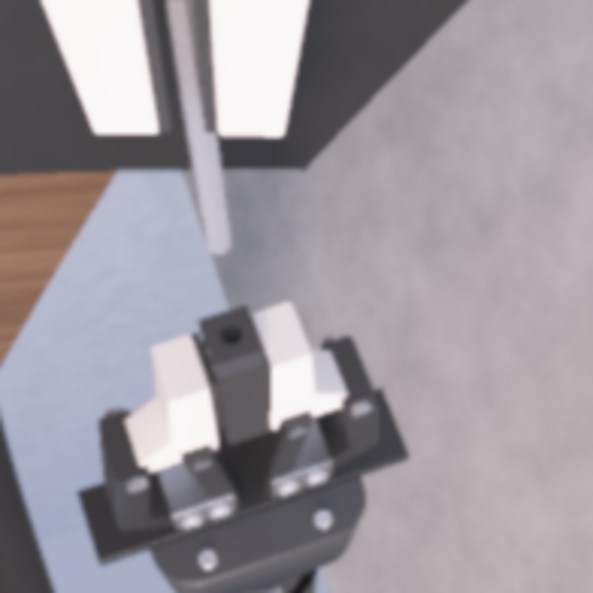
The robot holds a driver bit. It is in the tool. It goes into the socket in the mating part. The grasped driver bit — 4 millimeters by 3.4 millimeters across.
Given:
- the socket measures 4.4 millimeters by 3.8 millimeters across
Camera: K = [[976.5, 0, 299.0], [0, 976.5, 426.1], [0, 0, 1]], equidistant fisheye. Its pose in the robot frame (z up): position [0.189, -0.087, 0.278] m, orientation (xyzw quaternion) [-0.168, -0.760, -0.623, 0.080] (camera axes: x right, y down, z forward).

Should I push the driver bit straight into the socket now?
Yes. It's lined up and straight, so slide it straight in.
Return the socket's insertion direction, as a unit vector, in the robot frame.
[0.21, 0.96, 0.16]
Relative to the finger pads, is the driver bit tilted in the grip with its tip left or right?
right
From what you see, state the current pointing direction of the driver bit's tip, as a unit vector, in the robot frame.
[0.21, 0.96, 0.16]
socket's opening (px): (230, 334)
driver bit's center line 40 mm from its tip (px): (190, 61)
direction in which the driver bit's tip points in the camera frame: [0.01, 0.39, 0.92]
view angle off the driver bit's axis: 33.8°
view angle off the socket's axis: 28.1°
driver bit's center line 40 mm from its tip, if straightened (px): (193, 62)
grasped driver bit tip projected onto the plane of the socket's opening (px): (230, 334)
